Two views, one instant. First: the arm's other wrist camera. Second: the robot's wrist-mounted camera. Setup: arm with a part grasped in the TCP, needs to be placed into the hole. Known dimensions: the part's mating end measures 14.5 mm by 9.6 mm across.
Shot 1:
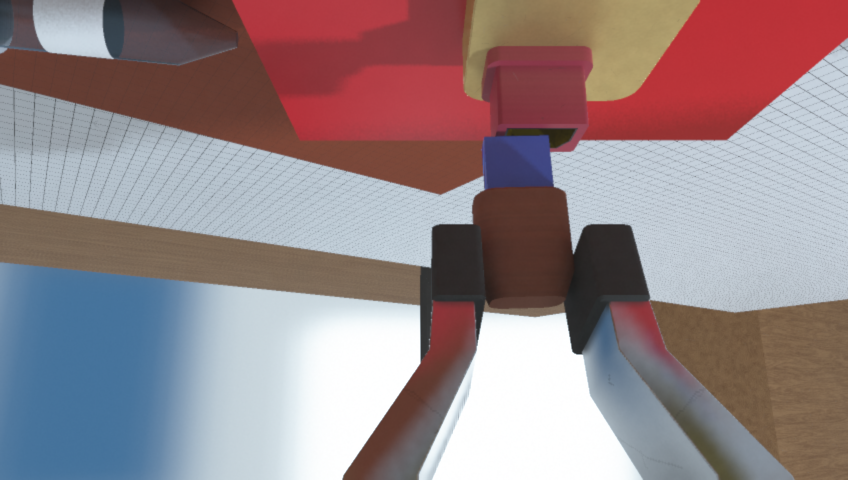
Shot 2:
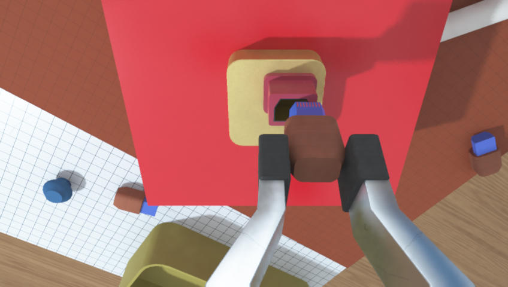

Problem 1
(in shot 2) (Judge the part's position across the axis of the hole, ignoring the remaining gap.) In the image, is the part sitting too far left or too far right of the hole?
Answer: Right

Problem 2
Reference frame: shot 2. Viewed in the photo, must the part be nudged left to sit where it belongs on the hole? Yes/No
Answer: Yes

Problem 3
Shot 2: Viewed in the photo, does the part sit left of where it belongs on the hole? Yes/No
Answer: No

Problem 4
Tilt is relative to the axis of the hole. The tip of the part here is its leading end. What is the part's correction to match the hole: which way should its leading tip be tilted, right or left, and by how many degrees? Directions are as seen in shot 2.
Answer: Left, 3 degrees

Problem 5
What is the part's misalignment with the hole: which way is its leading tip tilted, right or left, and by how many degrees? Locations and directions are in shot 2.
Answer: Right, 3 degrees

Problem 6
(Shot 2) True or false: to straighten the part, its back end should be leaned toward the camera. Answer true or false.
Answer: true

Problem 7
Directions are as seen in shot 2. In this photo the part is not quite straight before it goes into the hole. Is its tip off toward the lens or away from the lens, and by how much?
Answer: Toward the lens, 3°

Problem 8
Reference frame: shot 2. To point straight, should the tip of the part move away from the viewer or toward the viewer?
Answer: away
